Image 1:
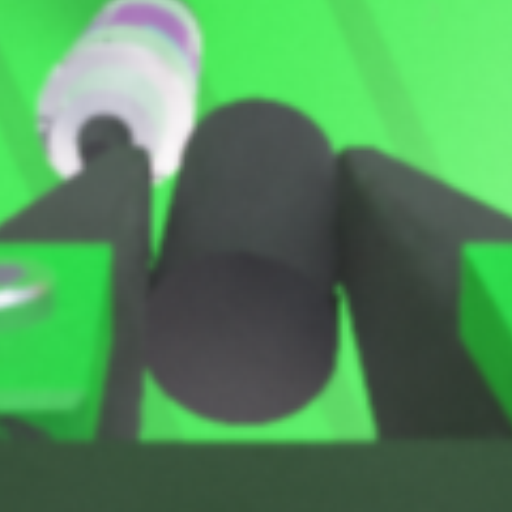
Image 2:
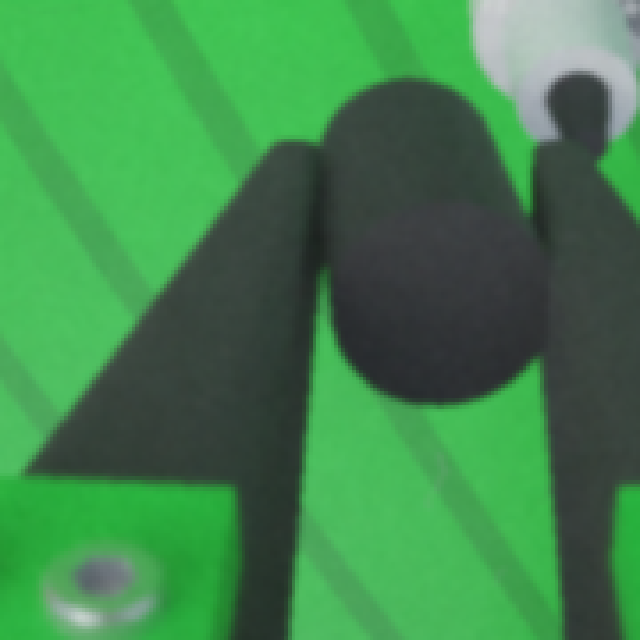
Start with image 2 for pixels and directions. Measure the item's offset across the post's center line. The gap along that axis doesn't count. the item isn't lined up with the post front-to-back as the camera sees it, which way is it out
forward, toward the camera

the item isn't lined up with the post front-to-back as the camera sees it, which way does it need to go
back, away from the camera

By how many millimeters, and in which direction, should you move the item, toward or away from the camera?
2.2 mm away from the camera

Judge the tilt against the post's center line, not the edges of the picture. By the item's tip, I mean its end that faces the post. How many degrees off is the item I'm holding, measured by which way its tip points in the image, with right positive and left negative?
-6°

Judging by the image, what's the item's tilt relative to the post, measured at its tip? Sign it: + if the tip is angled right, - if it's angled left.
-6°

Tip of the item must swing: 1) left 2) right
2

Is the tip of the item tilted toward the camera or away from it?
away

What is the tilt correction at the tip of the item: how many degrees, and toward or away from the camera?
13° toward the camera

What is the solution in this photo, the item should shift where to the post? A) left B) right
B
